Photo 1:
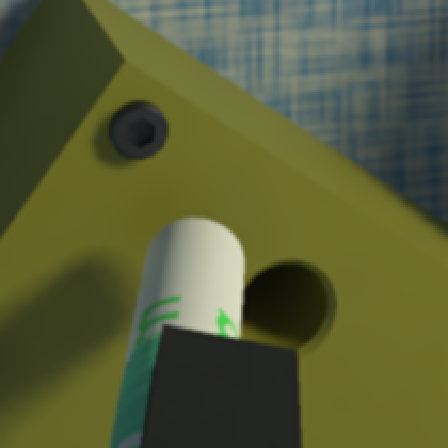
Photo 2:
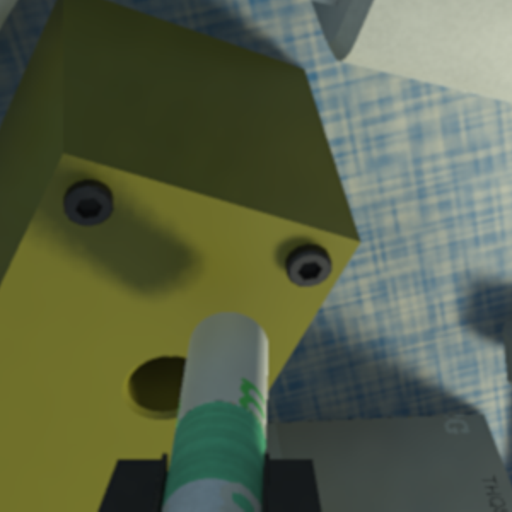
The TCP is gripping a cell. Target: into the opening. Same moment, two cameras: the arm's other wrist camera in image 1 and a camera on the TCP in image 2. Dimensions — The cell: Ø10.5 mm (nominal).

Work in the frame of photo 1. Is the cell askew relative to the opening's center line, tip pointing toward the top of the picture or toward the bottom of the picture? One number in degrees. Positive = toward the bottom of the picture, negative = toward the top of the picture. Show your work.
Tip at [195, 260]
10 mm back along its center line: [188, 311]
If it were straight, that would be at [218, 300]
The difference has a component of 9.5 px toward the bottom of the picture
At about 9.41 px/mm, that's 9.5 / 9.41 = 1.0 mm
Its rear end leans asin(1.0 / 10) = 6° that way, so its tip points toward the top of the picture
Answer: -6

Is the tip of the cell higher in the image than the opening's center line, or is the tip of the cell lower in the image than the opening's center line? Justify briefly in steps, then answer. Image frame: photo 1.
Tip at [195, 260], opening at [284, 312]
Gap along the axis ≈ 7.3 mm
Pushed straight in, it lands at [179, 235]
Its miss has a component of 90.3 px toward the top of the picture
Scale that way ≈ 8.4 px/mm
Offset = 90.3 / 8.4 = 10.8 mm
Answer: Higher
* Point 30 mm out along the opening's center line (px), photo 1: [374, 444]
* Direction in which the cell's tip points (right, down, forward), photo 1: [0.00, -0.26, 0.97]
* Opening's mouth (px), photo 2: [166, 388]
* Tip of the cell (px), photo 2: [228, 346]
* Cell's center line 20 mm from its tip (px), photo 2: [220, 430]
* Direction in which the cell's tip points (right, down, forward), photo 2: [0.00, -0.26, 0.97]
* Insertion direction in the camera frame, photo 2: [-0.16, -0.51, 0.85]
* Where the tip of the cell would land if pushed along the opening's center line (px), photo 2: [222, 308]
